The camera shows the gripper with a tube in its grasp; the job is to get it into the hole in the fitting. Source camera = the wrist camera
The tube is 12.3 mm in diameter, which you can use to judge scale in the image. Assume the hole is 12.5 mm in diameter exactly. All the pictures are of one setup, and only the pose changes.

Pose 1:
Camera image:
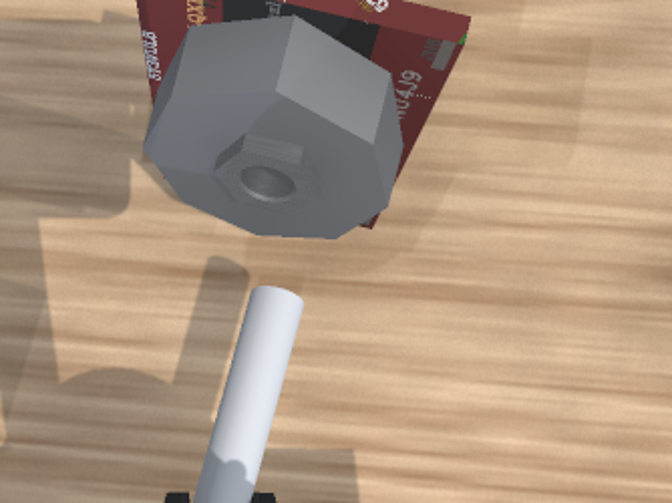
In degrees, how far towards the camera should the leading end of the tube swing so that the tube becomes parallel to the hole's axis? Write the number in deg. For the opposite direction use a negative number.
+0.7
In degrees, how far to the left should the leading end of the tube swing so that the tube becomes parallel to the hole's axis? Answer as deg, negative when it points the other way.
+1.0
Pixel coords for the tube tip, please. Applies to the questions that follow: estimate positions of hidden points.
x=277, y=298

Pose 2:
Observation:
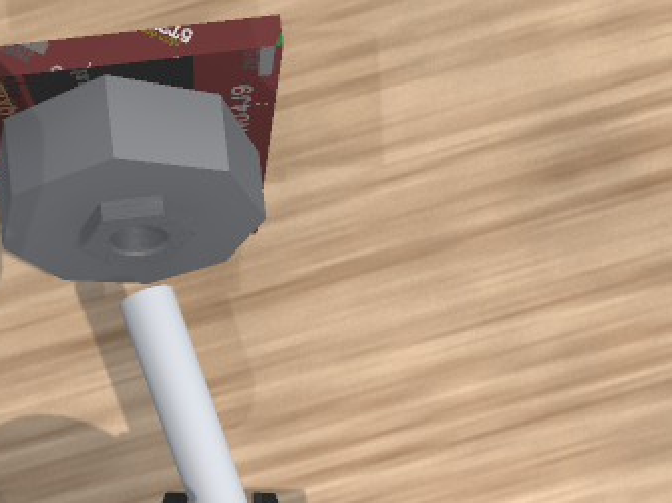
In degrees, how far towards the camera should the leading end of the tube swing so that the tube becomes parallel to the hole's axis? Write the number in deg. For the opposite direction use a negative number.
-3.9
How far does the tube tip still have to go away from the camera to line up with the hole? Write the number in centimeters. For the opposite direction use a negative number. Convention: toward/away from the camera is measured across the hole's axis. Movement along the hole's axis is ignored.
-0.15
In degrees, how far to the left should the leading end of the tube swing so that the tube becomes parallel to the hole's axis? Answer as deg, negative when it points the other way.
-13.6
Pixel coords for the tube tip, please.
x=145, y=297

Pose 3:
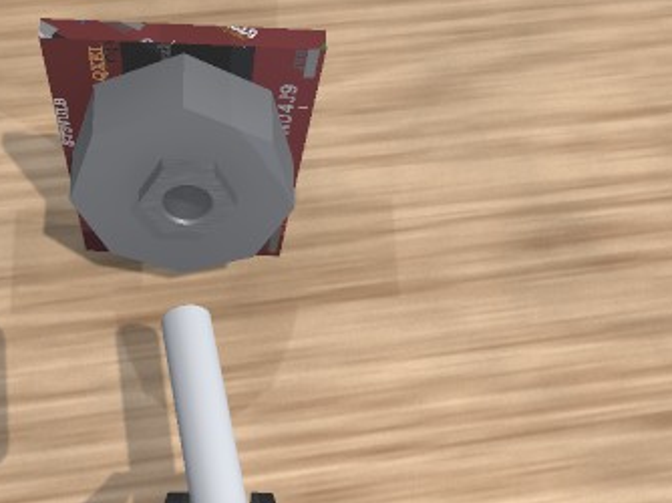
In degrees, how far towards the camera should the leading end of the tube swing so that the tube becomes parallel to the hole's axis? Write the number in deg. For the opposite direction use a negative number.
+5.2
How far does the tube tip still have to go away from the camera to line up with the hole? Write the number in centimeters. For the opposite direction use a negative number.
-0.33
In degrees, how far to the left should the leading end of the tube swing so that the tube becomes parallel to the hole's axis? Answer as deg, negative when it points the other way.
-9.2
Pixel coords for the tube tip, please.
x=185, y=321

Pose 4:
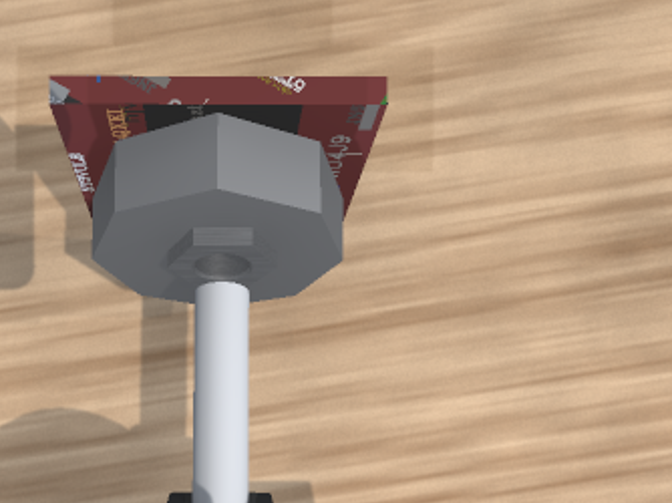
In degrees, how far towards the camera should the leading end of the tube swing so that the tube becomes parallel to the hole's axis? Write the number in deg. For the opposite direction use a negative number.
0.0
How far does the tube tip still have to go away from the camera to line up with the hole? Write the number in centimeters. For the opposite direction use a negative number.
0.00
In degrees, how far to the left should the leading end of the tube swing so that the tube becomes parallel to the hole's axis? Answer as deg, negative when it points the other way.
0.0
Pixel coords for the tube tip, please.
x=221, y=293

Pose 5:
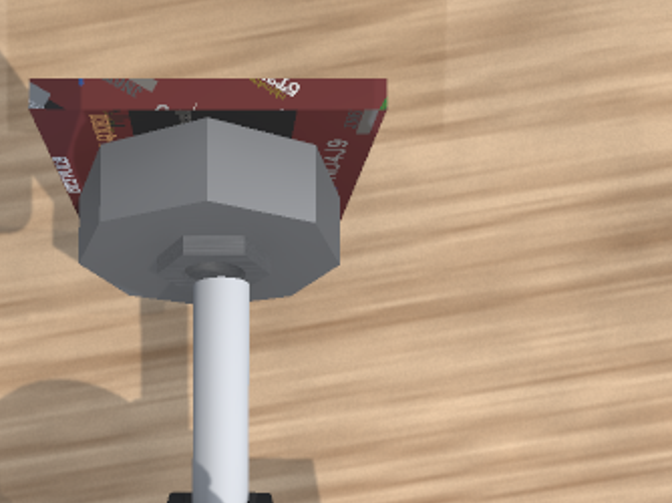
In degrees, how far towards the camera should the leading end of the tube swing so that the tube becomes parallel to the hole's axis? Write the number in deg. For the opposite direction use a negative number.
-2.7
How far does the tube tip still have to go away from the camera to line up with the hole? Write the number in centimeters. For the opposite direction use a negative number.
0.00
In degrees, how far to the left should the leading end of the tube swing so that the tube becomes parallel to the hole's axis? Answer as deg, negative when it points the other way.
-0.1
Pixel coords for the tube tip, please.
x=221, y=286

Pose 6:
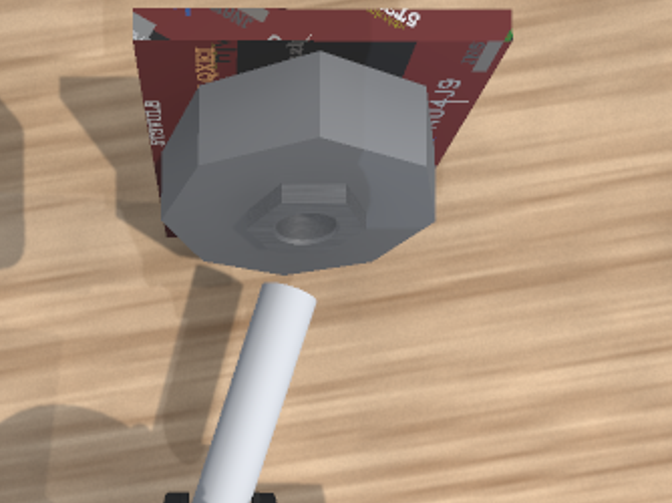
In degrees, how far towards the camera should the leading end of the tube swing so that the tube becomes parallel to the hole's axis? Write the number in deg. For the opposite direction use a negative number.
-4.9
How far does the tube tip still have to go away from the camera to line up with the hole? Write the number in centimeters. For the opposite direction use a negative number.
-0.45
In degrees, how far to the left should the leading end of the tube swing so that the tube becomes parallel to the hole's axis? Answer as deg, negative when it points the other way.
+18.2
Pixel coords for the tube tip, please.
x=289, y=293
